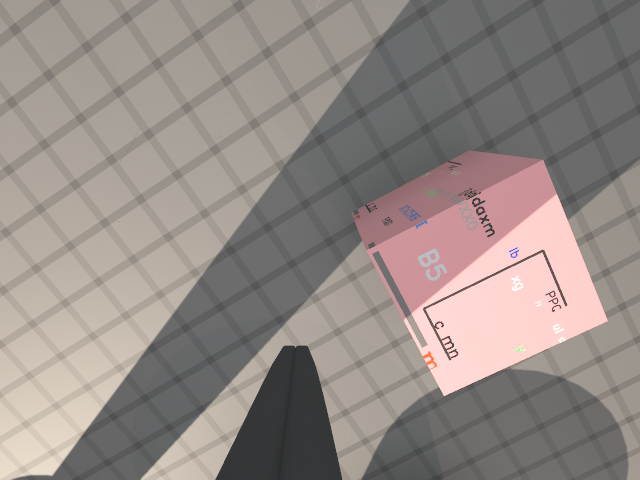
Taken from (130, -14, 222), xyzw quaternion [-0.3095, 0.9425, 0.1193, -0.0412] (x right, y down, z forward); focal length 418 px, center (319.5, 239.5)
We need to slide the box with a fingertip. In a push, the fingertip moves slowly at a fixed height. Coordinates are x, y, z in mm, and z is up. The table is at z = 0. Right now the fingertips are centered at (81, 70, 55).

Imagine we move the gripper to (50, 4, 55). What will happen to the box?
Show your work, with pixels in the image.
The push goes from (295, 356) to (447, 282).
In the image, it goes mostly right.
The center of mass is at (458, 257). Projected to the push's height, it's at (472, 270).
The push's line passes through the center of mass.
Pushing right, through the center of mass, slides it with almost no turn.
Answer: It slides along with almost no turn.

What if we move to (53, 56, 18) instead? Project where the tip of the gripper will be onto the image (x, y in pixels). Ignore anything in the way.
(358, 329)

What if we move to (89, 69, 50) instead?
(282, 340)

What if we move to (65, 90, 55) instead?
(299, 406)

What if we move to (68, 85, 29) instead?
(303, 364)

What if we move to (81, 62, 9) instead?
(308, 301)

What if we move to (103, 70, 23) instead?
(264, 300)

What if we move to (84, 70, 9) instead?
(296, 310)
